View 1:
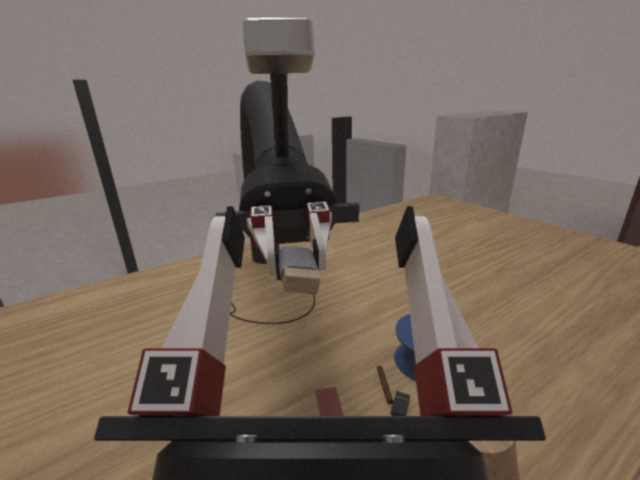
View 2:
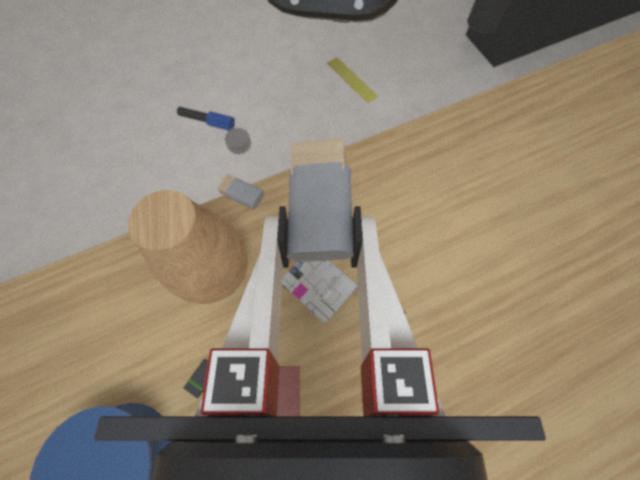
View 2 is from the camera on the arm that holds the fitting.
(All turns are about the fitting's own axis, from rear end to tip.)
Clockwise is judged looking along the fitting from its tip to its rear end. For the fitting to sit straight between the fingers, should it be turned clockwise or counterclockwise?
counterclockwise

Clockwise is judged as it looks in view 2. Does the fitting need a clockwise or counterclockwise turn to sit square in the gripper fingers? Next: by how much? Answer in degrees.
11° clockwise

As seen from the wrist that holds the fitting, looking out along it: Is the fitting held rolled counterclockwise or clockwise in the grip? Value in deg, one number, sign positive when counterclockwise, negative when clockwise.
11

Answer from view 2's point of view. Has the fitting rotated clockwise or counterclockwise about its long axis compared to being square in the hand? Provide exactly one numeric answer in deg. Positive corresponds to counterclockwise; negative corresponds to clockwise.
11
